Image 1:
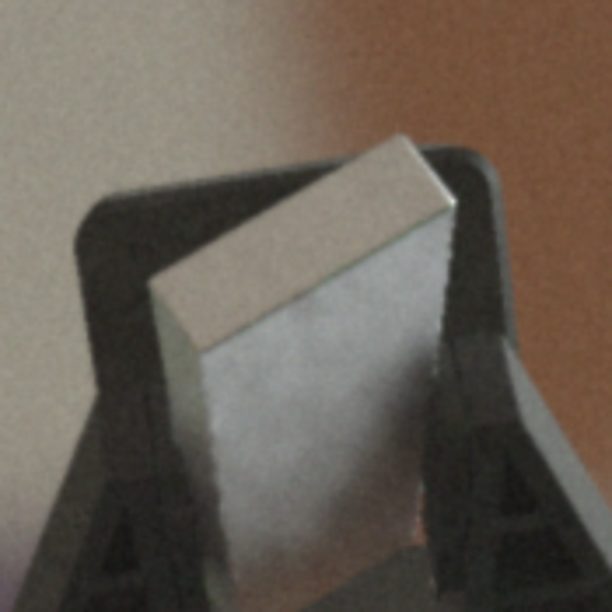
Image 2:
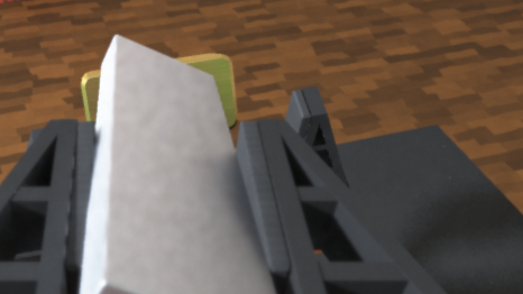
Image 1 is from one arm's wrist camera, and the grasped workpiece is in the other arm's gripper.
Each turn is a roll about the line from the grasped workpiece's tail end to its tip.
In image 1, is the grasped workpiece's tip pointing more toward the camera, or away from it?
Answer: toward
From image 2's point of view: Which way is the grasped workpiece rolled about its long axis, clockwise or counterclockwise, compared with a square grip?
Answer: clockwise
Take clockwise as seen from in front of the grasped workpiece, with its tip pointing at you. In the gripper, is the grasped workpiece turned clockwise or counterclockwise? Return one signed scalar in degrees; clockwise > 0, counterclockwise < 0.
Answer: -23.9
